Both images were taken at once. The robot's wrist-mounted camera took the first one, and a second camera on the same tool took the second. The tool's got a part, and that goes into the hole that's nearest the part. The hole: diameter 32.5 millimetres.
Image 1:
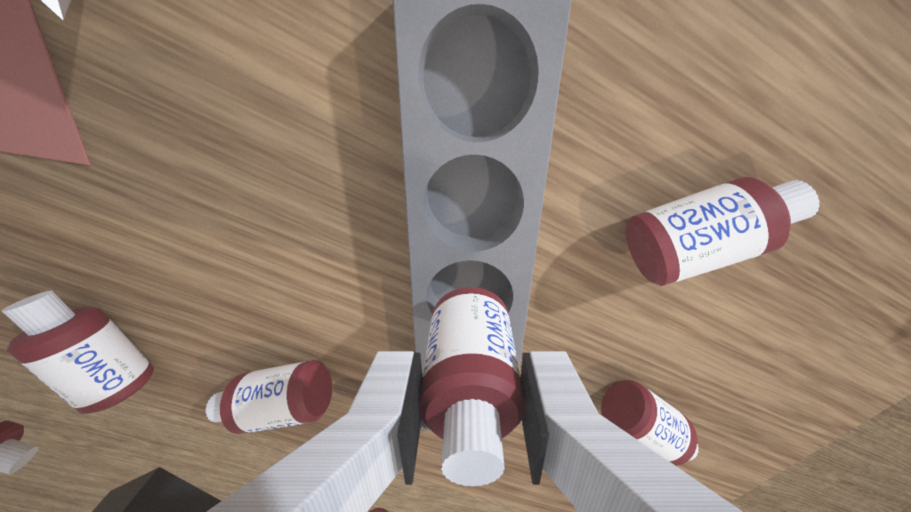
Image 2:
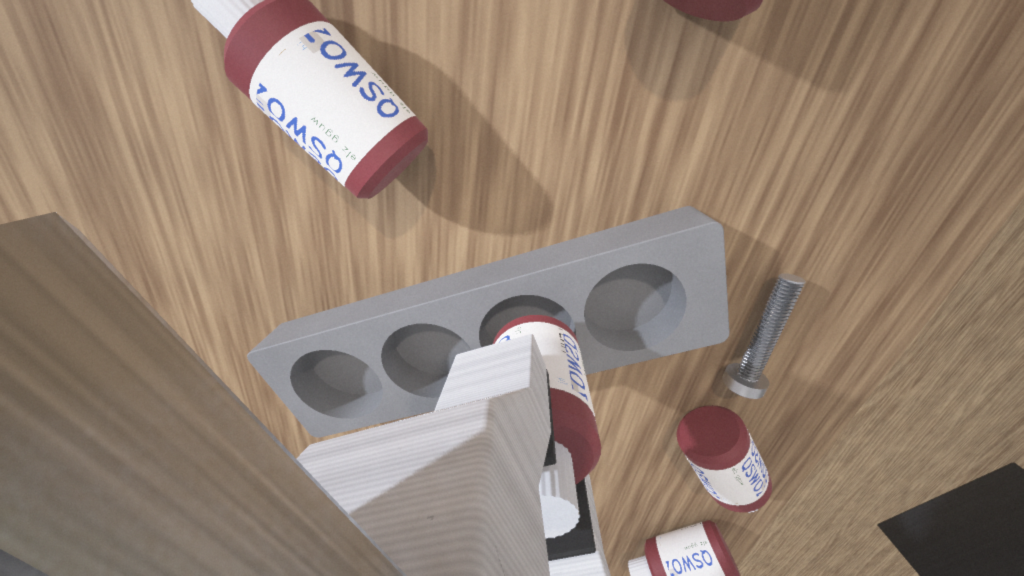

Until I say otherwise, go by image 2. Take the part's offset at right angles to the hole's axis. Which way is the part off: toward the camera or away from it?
Toward the camera, 1 mm.
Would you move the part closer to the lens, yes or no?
No
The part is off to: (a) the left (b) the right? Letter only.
b
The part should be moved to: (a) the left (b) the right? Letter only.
a
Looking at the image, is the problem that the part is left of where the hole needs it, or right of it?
It's right of it.
